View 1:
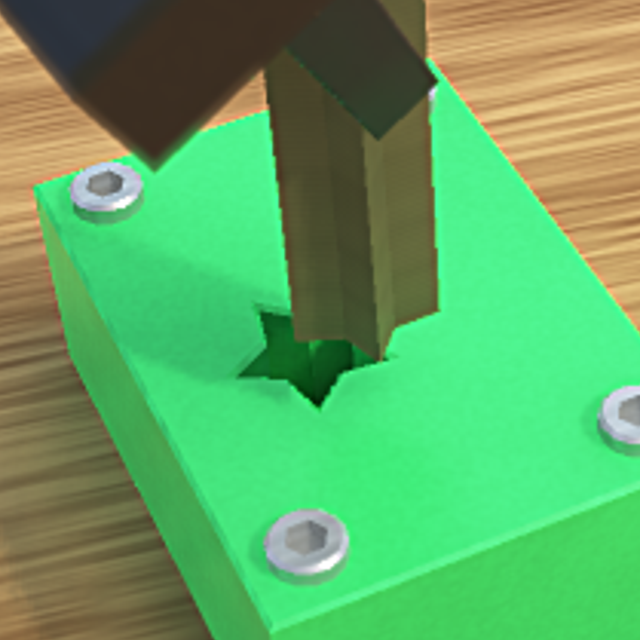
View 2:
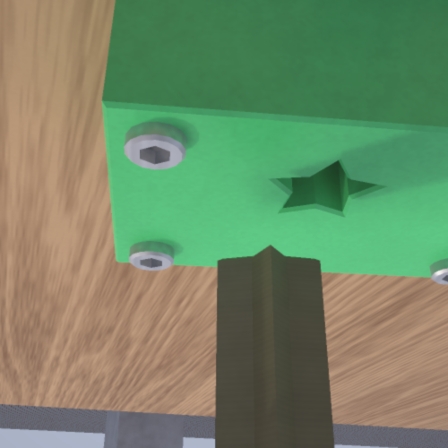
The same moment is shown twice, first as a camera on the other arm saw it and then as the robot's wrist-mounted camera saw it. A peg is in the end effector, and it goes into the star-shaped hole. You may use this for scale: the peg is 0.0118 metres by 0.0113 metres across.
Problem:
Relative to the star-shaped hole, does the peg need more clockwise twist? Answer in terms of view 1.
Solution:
Yes.
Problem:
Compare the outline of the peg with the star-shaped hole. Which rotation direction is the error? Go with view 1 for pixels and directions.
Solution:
Counterclockwise
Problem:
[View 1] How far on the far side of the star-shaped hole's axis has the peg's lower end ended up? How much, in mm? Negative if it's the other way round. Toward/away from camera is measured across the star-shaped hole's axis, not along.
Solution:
-5.5
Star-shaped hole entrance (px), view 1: (310, 347)
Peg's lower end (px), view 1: (362, 313)
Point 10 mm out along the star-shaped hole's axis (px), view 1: (300, 260)
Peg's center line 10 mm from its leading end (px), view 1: (354, 220)
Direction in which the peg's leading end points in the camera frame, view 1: [0.03, 0.68, 0.74]
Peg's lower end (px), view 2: (267, 264)
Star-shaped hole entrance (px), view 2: (323, 192)
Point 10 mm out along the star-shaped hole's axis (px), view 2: (329, 268)
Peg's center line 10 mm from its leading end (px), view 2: (270, 349)
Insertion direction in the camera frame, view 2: [0.00, -0.86, 0.51]
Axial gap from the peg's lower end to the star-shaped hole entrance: 8.9 mm
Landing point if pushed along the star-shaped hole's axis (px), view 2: (265, 198)
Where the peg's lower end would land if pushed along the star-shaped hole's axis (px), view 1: (369, 389)
